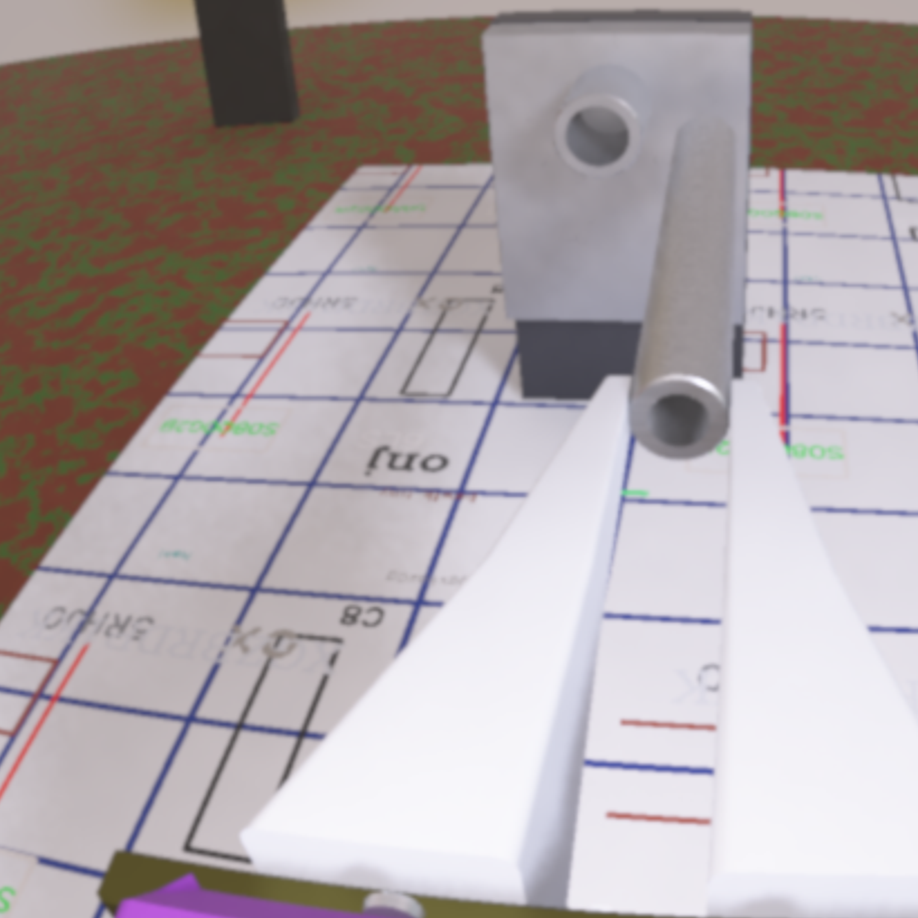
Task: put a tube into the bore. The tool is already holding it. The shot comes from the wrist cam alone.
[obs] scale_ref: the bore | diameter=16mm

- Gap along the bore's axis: 1 mm
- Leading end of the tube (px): (706, 144)
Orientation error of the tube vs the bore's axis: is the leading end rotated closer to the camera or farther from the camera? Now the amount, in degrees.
0 deg
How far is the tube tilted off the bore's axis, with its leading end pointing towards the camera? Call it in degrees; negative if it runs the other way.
0
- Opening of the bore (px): (597, 136)
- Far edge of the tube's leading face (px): (698, 171)
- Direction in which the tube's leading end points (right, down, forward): [0.07, -0.60, 0.79]
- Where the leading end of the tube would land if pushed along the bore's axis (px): (706, 142)
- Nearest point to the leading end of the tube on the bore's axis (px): (596, 138)
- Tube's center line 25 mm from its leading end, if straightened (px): (702, 180)
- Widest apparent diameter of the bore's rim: 65 px
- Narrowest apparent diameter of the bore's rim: 60 px
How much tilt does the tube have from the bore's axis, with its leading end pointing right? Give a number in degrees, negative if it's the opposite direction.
0
